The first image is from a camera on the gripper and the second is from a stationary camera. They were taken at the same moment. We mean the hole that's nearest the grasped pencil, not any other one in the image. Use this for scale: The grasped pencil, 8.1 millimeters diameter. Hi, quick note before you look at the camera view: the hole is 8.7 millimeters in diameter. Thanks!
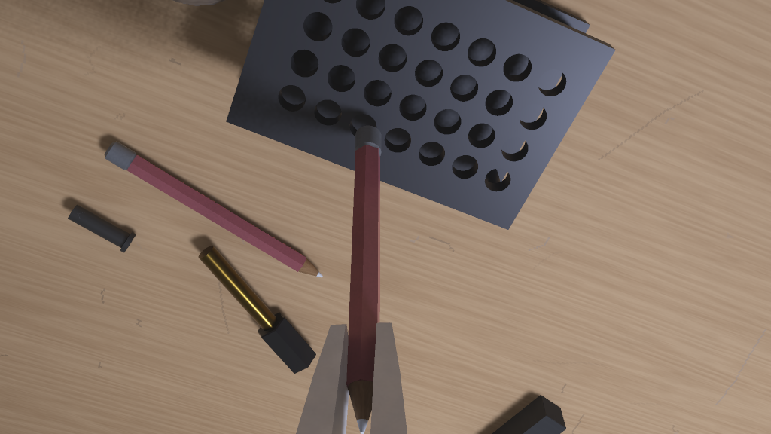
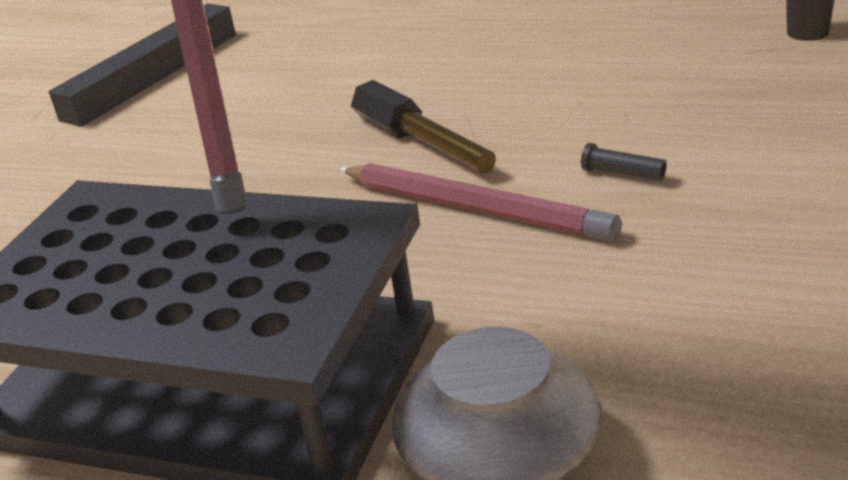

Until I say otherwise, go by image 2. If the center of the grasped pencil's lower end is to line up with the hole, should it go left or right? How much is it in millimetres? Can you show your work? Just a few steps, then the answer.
Leading end at (232, 210), hole at (244, 226)
Gap along the axis ≈ 4.8 mm
Pushed straight in, it lands at (236, 226)
Its miss has a component of 7.1 px left
Scale that way ≈ 4.0 px/mm
Offset = 7.1 / 4.0 = 1.8 mm
Final answer: 1.8 mm right

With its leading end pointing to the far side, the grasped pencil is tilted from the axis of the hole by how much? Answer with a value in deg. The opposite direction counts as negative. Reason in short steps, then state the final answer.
If it were straight, the grasped pencil would be seen about 60° from end-on
It's seen about 78° from end-on
Its rear end leans 78 - 60 = 18° to the far side, so its leading end points to the near side
Final answer: -18

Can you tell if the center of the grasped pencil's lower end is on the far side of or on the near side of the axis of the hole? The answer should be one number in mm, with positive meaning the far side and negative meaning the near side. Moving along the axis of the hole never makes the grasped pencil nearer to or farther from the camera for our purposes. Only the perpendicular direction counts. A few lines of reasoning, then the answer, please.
Image 2: leading end at (232, 210), hole at (244, 226)
Image 1: leading end at (368, 133), hole at (363, 126)
Let g be the gap along the axis, d the offset away from image 2's camera, and s the offset to the right in image 2
s ≈ -1.8 mm
In image 2 it looks 4.5 mm out along the axis: 0.86 g + 0.51 d = 4.5
In image 1 it looks 1.9 mm out along the axis: 0.38 g + 0.88 d + 0.3 s = 1.9
Solving: g = 4.8 mm, d = 0.7 mm
Final answer: 0.7
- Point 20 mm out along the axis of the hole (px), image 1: (359, 152)
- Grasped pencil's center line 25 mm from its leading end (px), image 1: (367, 189)
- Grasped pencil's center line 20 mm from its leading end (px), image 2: (215, 132)
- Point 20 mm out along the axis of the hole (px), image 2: (226, 157)
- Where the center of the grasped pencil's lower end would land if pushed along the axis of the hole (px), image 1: (369, 127)
